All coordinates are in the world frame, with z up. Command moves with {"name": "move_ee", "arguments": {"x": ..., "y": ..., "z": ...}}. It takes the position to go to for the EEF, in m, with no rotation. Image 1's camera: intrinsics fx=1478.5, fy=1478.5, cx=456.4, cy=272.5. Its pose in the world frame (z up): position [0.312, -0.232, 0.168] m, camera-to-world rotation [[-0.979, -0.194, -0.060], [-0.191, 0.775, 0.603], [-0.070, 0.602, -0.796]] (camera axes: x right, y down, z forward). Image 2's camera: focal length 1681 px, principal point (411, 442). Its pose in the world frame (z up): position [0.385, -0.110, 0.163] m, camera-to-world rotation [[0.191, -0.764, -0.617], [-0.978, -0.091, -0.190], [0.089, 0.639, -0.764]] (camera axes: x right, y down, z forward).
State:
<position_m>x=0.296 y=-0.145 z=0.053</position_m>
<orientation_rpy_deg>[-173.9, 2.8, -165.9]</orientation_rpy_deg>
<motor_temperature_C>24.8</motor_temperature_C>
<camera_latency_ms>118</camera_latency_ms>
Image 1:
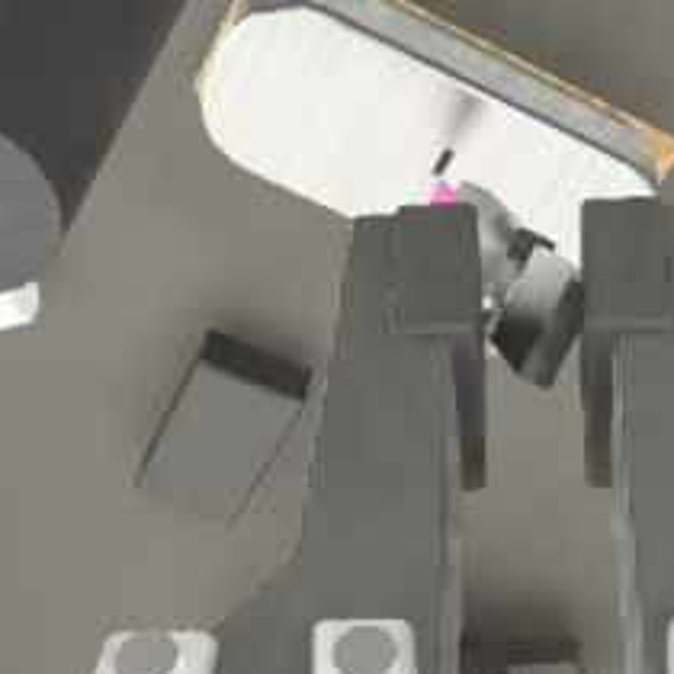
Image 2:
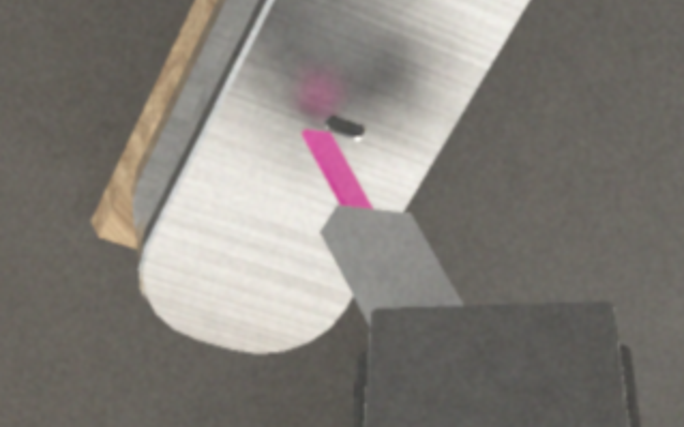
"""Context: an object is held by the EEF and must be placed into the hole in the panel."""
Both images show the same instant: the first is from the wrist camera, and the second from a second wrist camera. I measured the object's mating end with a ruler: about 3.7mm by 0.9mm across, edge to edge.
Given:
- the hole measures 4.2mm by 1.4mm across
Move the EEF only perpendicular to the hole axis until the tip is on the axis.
{"name": "move_ee", "arguments": {"x": 0.296, "y": -0.148, "z": 0.053}}
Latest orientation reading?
[-173.9, 2.8, -165.9]
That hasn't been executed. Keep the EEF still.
{"name": "move_ee", "arguments": {"x": 0.296, "y": -0.145, "z": 0.053}}
